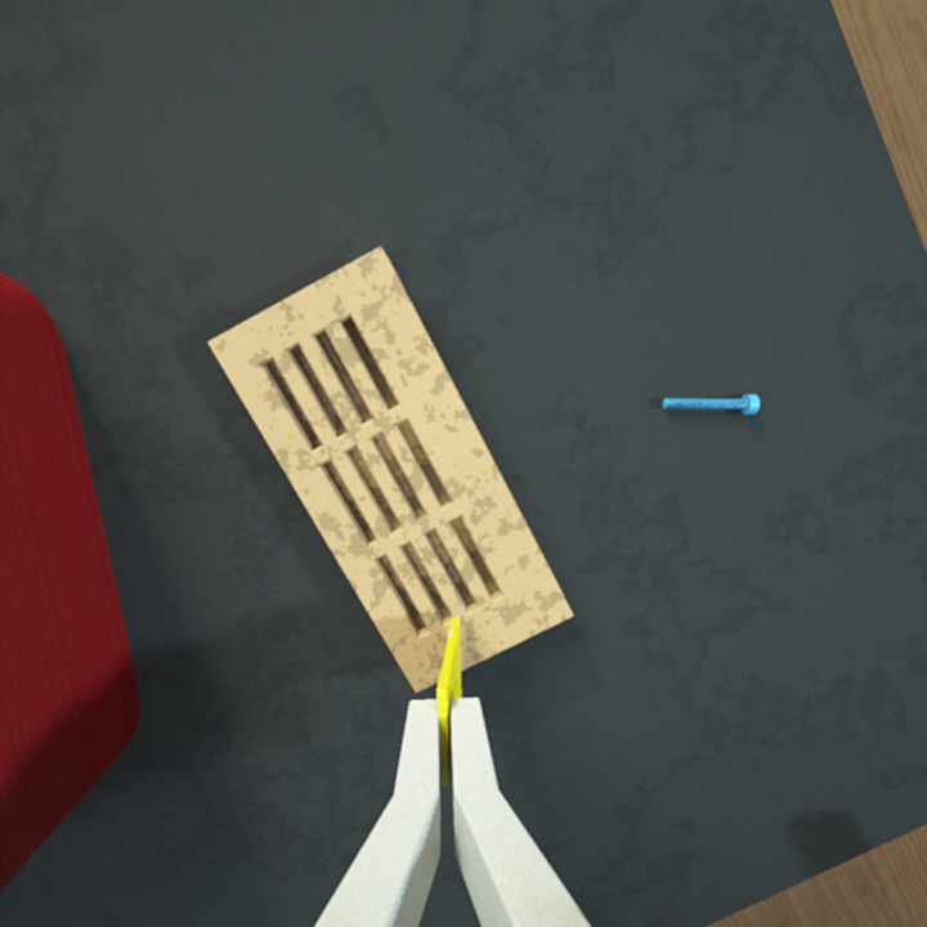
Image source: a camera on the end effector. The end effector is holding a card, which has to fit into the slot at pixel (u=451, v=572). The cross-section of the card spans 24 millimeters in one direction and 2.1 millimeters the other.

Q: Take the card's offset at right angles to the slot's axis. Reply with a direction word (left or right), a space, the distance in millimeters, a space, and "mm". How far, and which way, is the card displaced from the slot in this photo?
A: right 1.5 mm
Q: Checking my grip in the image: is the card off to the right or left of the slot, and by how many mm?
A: Right, 1.5 mm
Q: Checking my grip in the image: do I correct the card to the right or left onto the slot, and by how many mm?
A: Left, 1.5 mm
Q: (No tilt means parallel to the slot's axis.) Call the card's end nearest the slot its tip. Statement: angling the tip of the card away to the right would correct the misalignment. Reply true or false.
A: false
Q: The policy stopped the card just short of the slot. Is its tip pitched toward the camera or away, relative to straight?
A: Its tip is pitched toward the camera.
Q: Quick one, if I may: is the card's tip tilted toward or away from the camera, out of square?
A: Toward
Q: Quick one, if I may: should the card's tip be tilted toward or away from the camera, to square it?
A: Away
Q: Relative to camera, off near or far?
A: Far
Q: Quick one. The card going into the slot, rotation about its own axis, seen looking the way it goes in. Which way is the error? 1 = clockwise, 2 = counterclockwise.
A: 1
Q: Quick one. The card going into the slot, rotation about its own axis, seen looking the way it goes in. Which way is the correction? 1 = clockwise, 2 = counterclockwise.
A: 2
